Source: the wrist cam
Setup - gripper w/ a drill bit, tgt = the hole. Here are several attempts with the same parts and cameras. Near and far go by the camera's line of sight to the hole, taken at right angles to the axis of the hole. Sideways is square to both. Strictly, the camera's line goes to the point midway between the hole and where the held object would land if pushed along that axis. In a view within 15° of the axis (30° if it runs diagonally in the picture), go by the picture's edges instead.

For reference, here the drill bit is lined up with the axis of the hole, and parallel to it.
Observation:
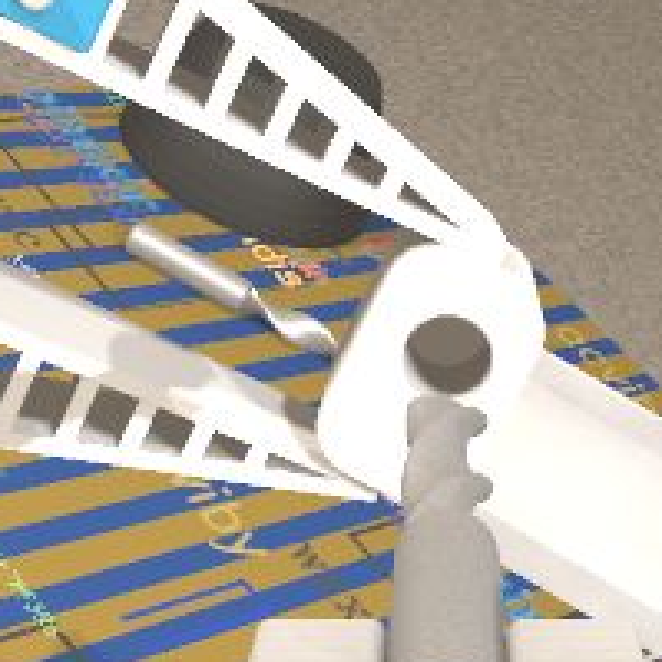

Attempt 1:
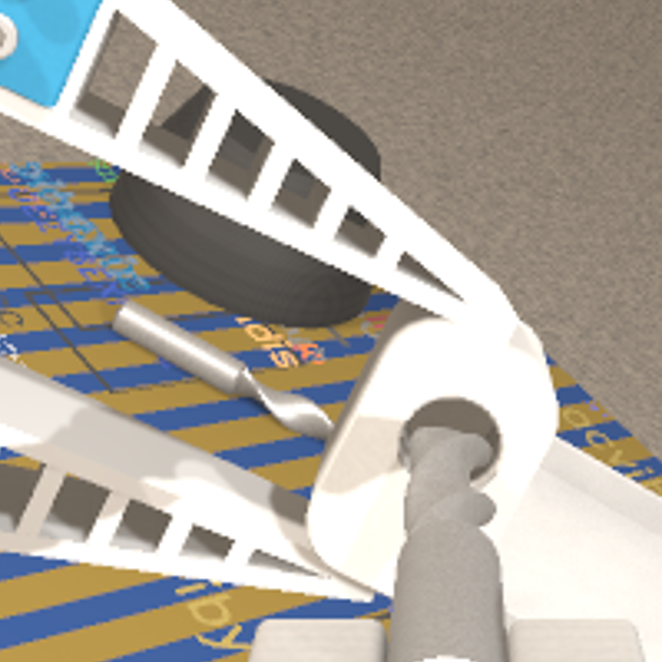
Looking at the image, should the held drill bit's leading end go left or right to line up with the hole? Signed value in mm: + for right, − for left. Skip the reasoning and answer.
0.0
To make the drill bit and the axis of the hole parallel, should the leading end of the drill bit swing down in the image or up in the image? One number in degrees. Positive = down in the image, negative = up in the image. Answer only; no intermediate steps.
-1
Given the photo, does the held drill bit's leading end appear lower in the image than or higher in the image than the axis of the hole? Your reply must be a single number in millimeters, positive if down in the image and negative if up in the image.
-0.3
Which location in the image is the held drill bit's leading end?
[450, 447]

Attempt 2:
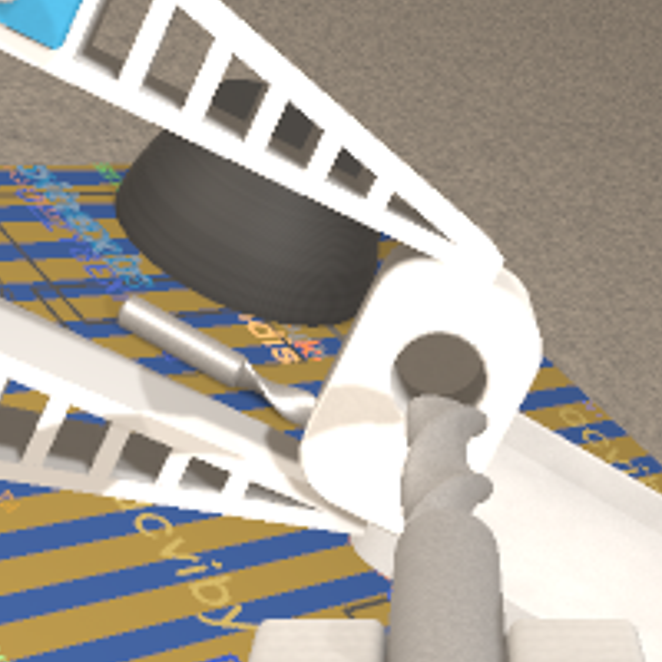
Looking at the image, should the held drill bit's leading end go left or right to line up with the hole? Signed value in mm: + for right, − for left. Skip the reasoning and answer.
-1.1
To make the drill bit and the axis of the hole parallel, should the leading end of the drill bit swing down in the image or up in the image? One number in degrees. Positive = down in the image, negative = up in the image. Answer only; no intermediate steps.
4
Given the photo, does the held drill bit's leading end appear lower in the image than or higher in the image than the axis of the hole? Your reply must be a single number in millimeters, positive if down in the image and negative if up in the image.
1.8
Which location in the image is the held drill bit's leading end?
[446, 416]

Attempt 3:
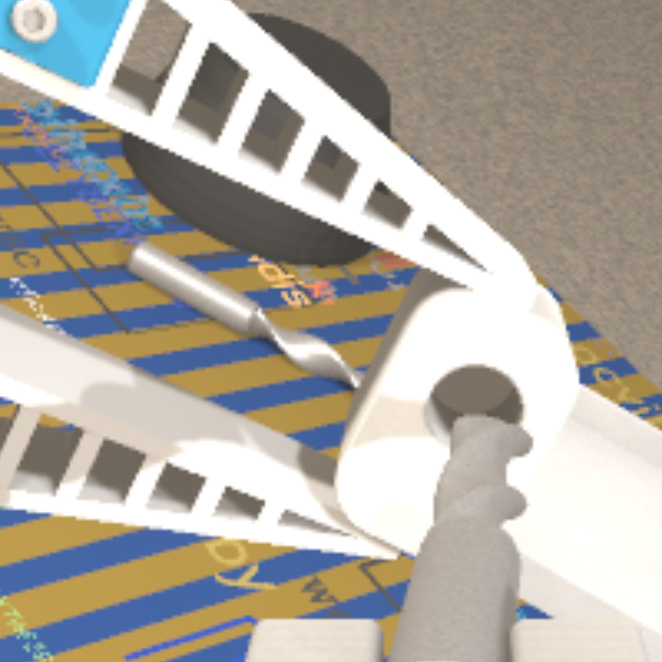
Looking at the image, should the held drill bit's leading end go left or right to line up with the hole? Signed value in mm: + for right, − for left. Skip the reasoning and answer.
-2.0
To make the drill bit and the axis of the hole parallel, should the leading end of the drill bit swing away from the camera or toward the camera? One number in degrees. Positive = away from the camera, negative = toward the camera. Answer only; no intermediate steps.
-2
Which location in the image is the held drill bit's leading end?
[492, 436]

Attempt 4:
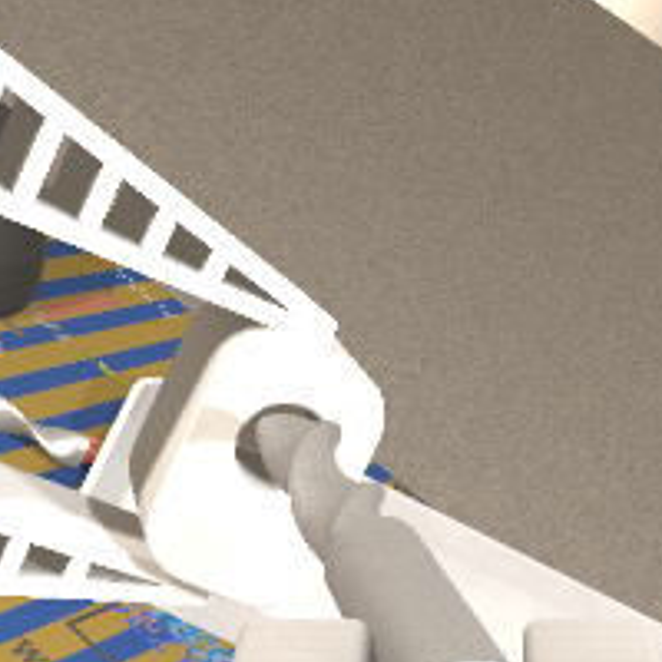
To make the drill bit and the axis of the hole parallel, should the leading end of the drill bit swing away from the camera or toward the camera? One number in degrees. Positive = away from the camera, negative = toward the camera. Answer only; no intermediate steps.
0
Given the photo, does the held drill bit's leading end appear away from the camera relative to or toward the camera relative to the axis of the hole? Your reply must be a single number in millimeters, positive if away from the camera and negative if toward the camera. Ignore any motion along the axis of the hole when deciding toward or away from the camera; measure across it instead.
-4.4
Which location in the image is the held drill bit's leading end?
[296, 434]

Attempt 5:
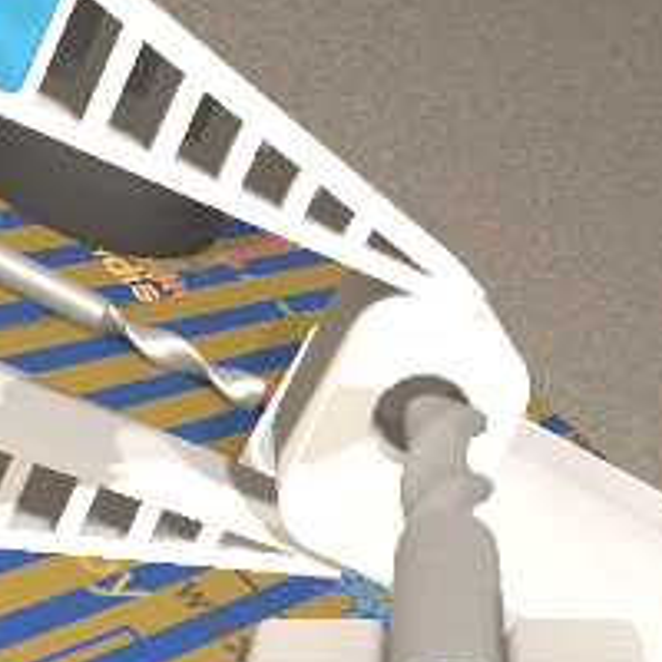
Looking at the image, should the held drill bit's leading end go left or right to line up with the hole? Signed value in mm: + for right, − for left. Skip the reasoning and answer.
-2.9
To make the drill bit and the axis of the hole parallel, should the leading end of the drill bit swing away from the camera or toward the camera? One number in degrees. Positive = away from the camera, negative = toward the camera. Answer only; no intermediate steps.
-3
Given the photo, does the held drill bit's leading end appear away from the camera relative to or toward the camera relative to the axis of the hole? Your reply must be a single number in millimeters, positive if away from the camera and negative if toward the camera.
-0.6
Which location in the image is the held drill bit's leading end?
[446, 416]

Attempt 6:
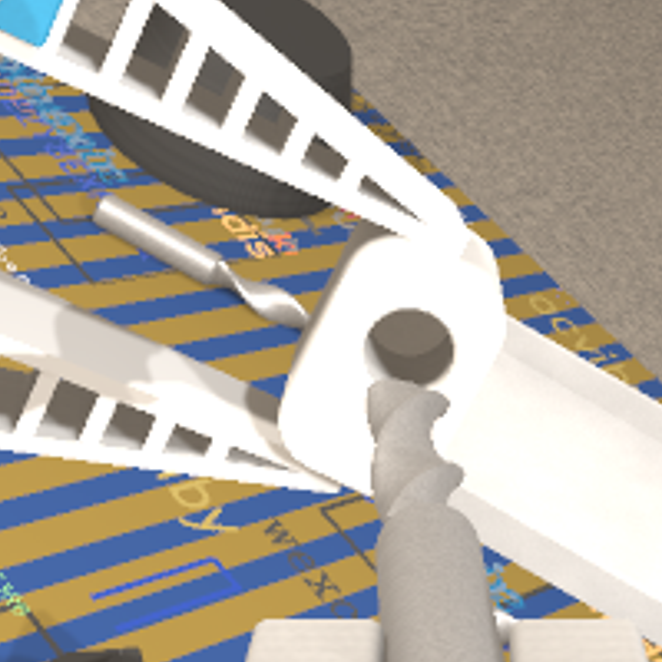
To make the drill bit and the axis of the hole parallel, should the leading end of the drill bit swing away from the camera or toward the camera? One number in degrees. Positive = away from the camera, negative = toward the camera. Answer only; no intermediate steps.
0
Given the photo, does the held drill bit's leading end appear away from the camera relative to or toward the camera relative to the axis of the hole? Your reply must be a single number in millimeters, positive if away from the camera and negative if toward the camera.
-1.6
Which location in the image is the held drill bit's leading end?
[406, 400]

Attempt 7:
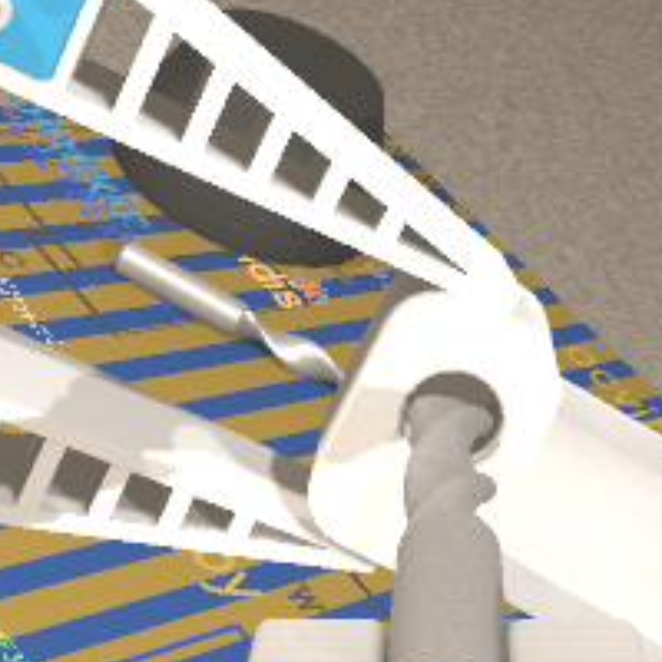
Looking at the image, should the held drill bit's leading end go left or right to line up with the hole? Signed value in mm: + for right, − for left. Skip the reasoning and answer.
0.1
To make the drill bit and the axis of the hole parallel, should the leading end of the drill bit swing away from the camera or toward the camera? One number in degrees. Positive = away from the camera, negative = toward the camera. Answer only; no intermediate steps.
0
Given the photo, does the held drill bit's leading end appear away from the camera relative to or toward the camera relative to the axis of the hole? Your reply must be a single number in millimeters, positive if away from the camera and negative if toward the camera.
-0.9
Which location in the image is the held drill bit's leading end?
[451, 416]
